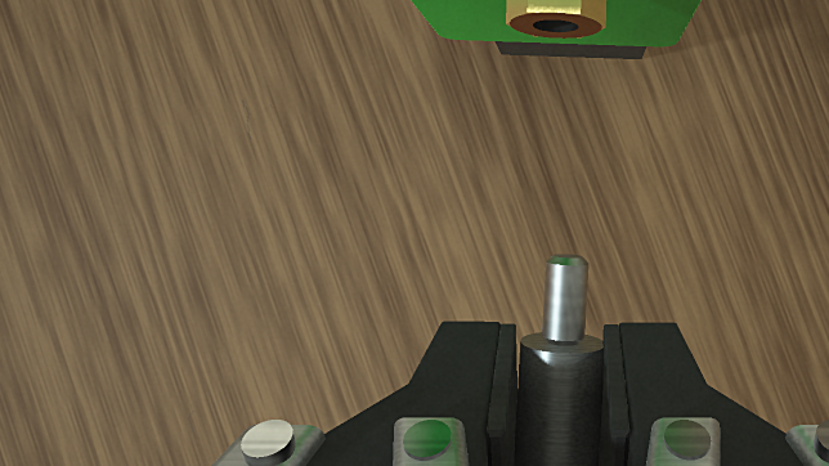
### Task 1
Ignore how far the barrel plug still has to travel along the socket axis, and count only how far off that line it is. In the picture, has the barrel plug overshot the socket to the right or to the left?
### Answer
It has overshot to the right.
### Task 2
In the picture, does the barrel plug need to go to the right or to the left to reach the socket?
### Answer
It needs to go to the left.
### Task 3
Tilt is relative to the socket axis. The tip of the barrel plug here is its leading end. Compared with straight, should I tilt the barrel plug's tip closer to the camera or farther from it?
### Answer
Farther from the camera.
